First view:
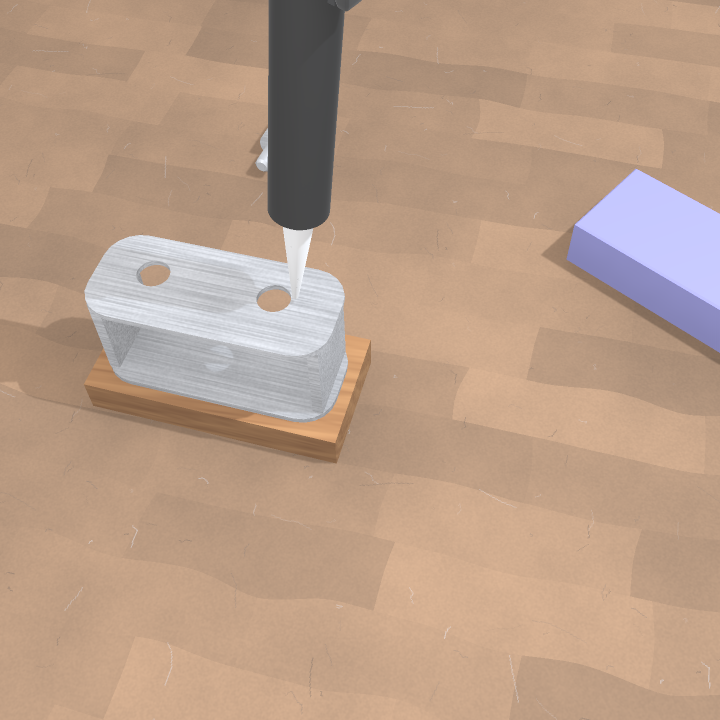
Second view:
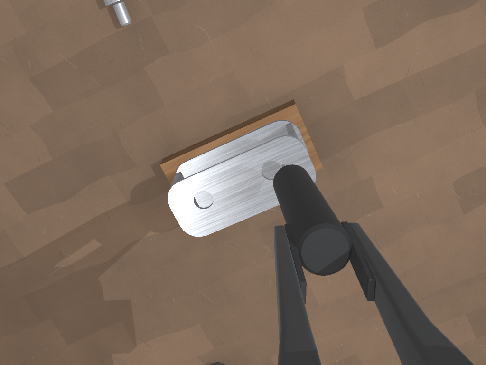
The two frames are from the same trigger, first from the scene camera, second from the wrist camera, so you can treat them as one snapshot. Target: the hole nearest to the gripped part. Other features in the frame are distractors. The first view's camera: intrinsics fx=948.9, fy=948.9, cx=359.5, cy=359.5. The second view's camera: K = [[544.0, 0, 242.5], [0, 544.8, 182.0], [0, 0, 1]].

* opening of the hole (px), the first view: [273, 298]
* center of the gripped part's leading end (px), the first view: [295, 296]
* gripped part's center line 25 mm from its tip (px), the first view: [298, 225]
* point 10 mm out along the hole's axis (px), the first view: [270, 273]
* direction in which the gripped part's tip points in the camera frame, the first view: [-0.08, 0.63, 0.77]
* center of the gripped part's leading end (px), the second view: [283, 166]
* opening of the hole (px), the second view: [271, 170]
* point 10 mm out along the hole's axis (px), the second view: [272, 177]
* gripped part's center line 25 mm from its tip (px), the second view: [290, 179]
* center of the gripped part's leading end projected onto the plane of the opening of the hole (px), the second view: [283, 164]
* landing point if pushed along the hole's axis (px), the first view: [295, 302]
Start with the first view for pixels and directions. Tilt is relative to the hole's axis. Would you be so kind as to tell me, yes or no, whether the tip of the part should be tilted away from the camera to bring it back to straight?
Yes
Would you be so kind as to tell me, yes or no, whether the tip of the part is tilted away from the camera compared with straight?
No
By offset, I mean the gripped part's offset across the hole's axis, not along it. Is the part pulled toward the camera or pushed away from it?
pulled
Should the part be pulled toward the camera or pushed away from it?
pushed
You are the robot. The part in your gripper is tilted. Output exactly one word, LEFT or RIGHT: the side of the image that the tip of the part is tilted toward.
LEFT
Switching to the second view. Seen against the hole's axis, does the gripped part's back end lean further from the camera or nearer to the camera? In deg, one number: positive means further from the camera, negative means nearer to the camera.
-5
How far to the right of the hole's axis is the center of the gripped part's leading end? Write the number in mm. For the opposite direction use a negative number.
+5.8
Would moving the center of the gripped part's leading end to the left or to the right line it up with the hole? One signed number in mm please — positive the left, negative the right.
+5.8
